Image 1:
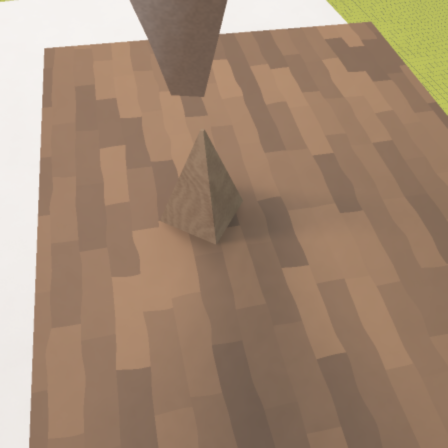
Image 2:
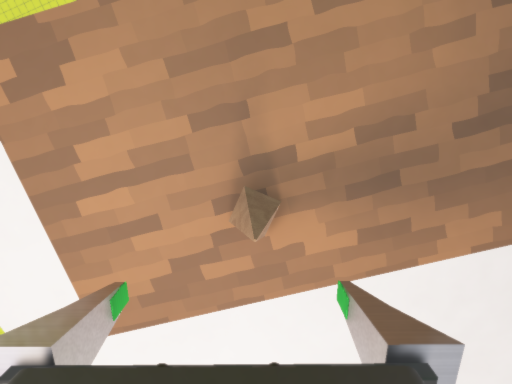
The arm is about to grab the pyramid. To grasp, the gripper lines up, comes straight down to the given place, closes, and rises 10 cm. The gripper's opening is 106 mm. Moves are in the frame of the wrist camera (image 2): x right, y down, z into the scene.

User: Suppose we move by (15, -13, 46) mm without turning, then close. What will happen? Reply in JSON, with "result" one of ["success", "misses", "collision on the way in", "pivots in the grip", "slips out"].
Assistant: {"result": "misses"}
